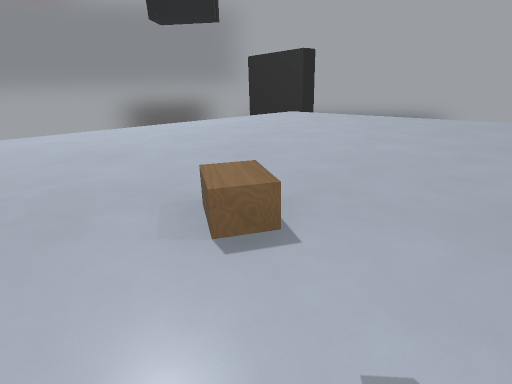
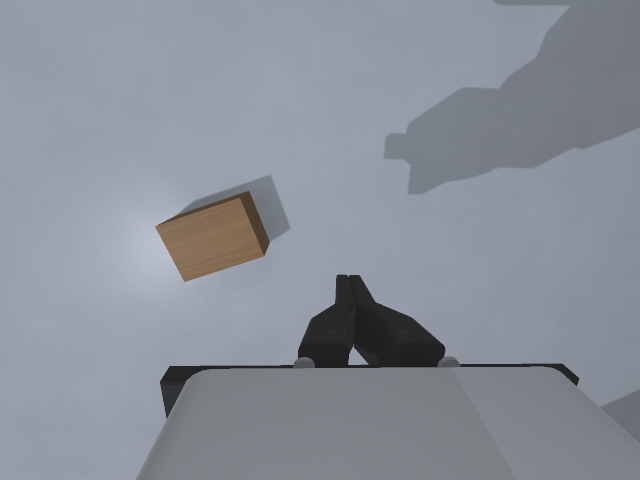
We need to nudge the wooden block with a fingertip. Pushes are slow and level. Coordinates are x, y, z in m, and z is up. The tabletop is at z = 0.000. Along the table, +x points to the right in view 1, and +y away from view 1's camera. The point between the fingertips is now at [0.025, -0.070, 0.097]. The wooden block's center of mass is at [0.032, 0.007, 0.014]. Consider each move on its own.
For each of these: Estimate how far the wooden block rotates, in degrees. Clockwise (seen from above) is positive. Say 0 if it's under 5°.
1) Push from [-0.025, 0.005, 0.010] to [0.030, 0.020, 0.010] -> 41
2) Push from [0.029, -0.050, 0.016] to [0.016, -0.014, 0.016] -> 20
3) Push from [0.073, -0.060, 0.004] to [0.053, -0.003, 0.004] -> -22
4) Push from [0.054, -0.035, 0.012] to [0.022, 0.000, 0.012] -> 23
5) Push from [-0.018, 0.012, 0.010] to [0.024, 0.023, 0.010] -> 37
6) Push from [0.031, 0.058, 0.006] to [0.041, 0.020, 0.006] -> 25
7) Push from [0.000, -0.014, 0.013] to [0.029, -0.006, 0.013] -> -29
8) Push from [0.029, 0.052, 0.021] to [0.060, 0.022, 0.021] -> 40
